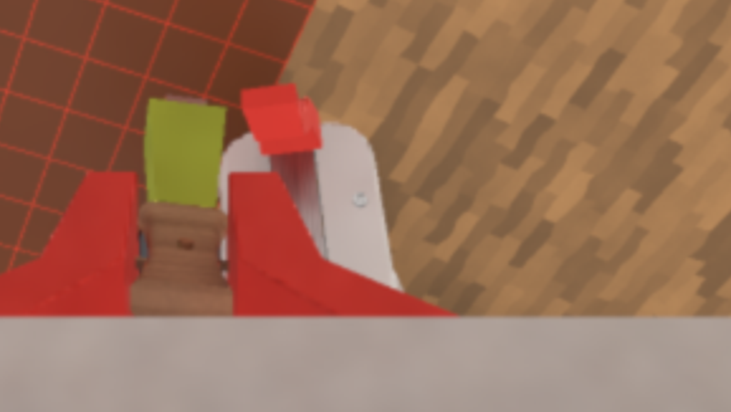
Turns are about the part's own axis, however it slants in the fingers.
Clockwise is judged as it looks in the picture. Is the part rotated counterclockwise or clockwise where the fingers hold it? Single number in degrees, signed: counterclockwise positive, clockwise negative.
-7.3
